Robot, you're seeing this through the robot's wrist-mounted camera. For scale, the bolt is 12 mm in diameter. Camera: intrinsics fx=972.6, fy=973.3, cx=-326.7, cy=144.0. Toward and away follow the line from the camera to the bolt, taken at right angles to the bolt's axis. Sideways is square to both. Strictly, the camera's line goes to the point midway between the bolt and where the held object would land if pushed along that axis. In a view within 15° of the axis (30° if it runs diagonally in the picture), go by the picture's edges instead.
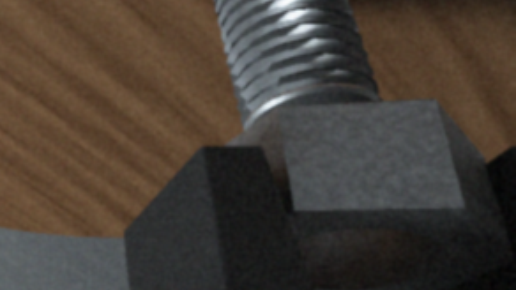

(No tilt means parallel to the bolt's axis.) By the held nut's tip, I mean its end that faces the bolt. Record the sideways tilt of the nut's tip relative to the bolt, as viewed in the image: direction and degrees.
Right, 4°
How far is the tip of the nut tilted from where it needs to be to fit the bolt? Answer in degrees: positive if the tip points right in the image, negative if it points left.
+4°
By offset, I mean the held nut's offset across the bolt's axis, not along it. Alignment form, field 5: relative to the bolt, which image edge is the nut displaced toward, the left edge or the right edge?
Right edge
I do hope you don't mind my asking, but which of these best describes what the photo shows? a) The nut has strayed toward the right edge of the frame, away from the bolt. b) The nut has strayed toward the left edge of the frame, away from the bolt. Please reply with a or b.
a
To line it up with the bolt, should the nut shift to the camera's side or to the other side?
the other side
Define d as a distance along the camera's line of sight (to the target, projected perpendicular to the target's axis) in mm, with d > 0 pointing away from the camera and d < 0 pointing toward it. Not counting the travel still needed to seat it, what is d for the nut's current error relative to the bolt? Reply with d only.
-4.4
